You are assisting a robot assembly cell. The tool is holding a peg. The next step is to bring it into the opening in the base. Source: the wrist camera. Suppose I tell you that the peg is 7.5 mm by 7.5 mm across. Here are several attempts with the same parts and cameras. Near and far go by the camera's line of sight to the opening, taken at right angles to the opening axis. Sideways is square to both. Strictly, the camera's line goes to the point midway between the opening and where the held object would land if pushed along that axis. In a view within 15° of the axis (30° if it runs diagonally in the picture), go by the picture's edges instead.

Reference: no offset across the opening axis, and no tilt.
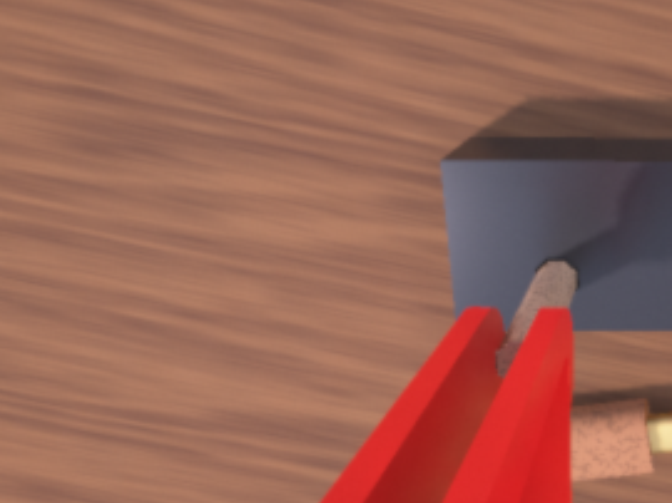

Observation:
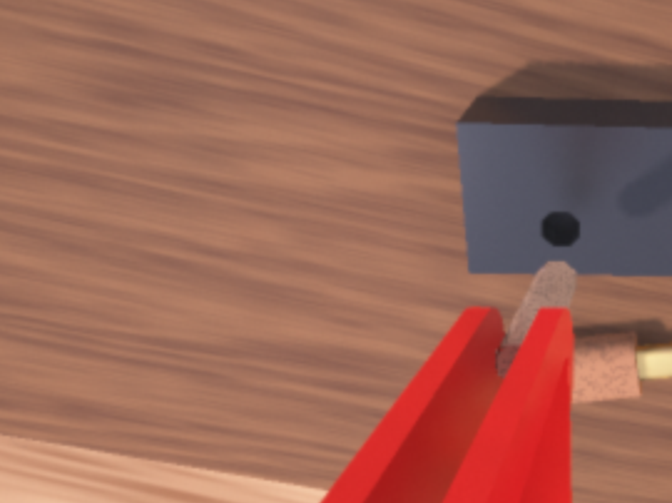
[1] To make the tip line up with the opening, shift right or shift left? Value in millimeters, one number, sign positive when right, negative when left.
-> -2.0
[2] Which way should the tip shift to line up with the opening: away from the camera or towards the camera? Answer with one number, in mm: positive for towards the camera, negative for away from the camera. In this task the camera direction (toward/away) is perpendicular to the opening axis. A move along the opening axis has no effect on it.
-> +0.4
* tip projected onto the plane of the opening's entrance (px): (569, 233)
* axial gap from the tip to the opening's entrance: 22.0 mm

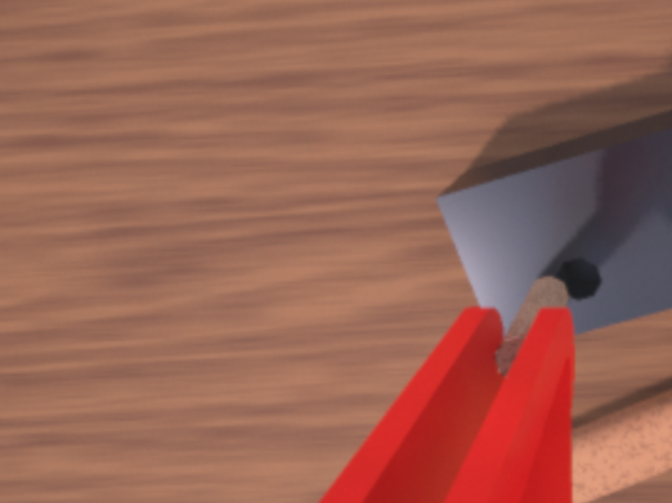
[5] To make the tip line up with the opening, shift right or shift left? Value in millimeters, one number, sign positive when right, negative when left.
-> +4.3
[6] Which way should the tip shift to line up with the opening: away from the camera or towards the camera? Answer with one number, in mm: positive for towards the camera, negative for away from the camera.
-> +4.9
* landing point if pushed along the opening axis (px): (549, 292)
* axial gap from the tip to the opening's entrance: 1.5 mm

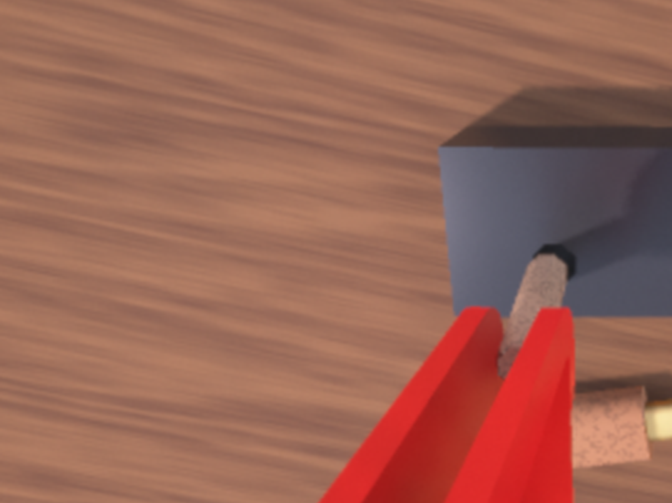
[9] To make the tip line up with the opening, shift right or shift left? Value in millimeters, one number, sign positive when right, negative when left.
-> +0.6
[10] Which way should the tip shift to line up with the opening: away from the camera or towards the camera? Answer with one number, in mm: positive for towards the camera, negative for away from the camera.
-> +1.1
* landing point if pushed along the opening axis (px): (549, 268)
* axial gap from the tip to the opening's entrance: 2.3 mm

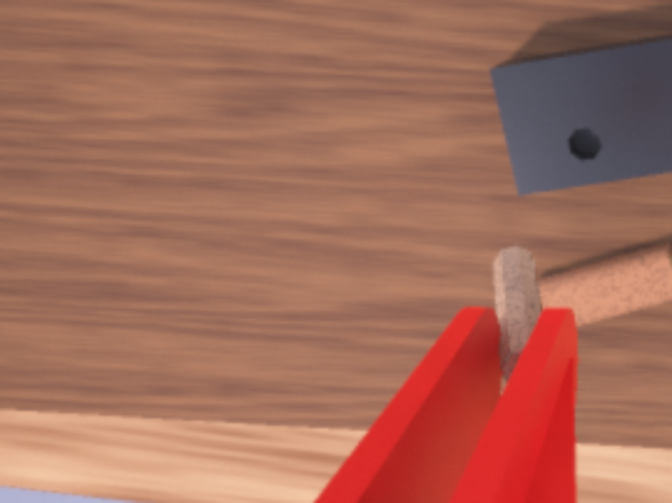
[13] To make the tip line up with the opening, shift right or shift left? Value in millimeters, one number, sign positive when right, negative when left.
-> +4.8
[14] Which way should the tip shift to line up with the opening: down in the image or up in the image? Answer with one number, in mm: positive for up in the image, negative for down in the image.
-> +9.4
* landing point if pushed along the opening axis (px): (568, 178)
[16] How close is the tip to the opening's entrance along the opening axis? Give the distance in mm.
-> Unclear from nearly end-on: roughly 59 to 83 mm. A side view would help.

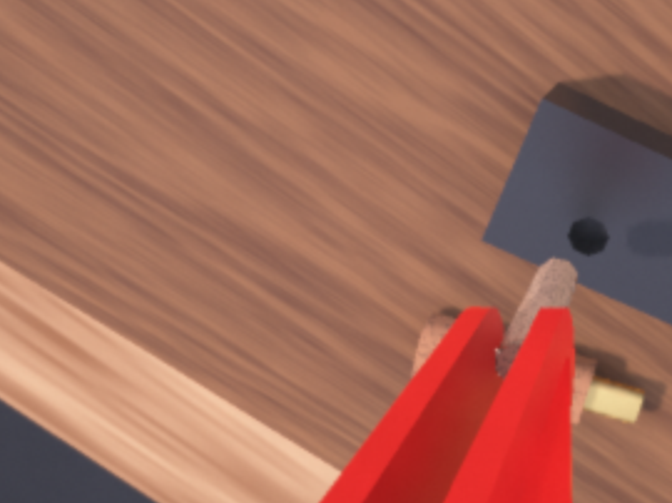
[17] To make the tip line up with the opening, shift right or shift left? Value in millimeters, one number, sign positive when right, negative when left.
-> +2.5
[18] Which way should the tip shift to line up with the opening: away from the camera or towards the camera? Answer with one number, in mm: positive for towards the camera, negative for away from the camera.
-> +2.3
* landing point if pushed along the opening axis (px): (573, 241)
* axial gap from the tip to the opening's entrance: 20.5 mm

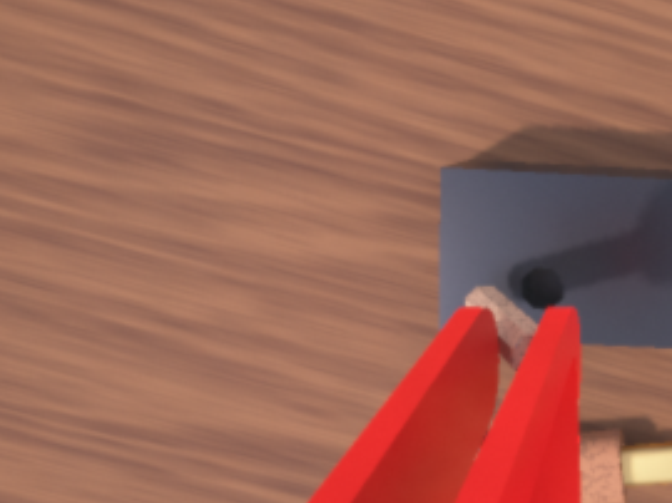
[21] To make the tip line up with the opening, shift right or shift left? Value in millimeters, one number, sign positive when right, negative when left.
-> +9.9
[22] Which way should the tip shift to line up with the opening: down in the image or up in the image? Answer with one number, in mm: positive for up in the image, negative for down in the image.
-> +1.3
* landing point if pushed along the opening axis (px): (494, 295)
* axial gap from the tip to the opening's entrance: 8.0 mm

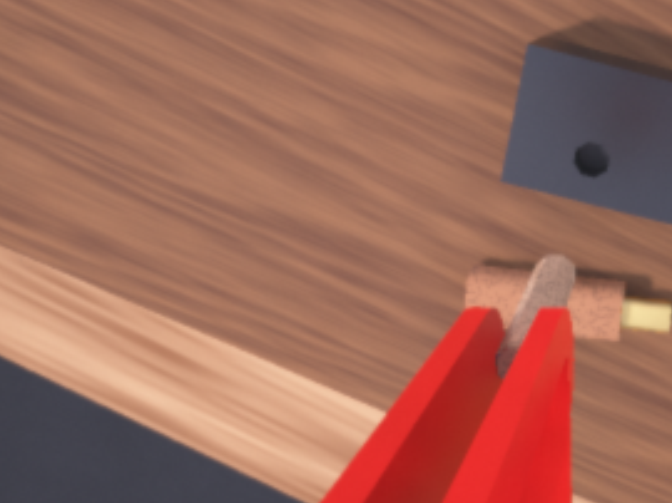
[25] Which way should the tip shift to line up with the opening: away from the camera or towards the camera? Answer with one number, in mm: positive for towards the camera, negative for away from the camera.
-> +10.4
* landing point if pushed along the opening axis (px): (587, 202)
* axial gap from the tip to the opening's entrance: 49.0 mm
